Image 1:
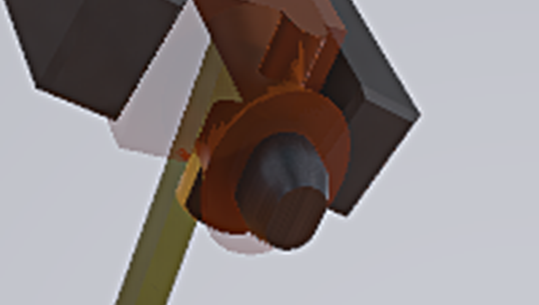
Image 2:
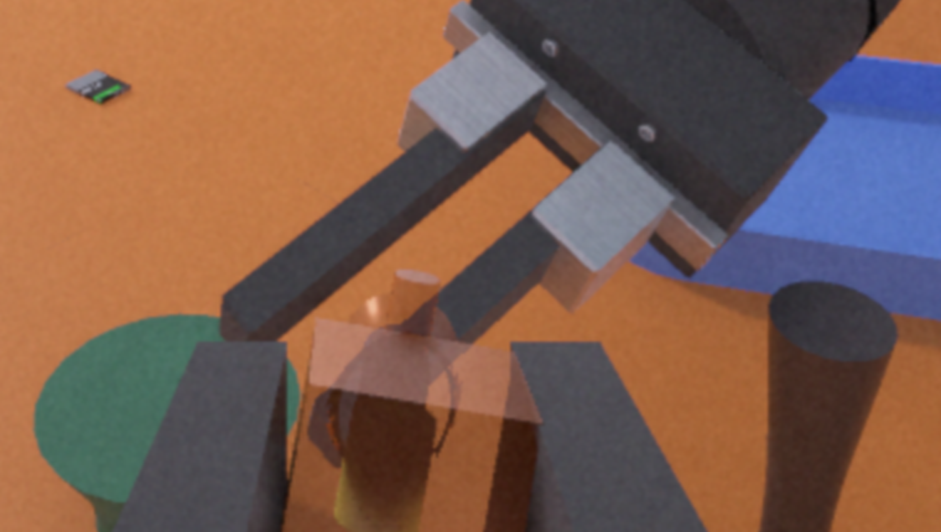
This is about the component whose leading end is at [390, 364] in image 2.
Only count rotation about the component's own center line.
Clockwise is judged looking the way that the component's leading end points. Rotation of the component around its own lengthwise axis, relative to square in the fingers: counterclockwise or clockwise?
clockwise
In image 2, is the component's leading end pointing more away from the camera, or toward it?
away
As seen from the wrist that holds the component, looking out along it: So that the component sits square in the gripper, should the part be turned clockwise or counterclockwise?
counterclockwise
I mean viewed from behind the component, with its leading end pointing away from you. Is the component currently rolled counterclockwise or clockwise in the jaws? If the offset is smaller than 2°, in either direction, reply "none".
clockwise
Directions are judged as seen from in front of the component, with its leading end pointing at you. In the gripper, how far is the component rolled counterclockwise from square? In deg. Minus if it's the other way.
10.0
